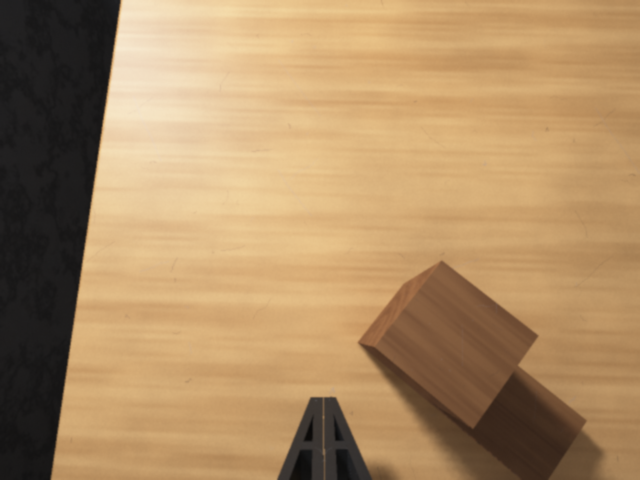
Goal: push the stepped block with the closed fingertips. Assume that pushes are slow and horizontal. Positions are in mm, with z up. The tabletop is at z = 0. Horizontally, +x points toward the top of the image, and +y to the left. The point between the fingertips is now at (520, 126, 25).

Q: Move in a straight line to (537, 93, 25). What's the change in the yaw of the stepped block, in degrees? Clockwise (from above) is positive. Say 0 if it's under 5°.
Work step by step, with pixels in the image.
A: The push goes from (323, 409) to (412, 361).
In the image, it goes mostly right.
The center of mass is at (449, 358).
The push's line passes above the center of mass.
Pushing right, above the center of mass, turns it clockwise.
Answer: 10

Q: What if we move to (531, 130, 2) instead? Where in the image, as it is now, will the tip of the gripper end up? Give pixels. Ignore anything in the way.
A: (315, 372)

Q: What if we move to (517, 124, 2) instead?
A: (327, 407)

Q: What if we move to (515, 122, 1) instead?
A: (333, 411)
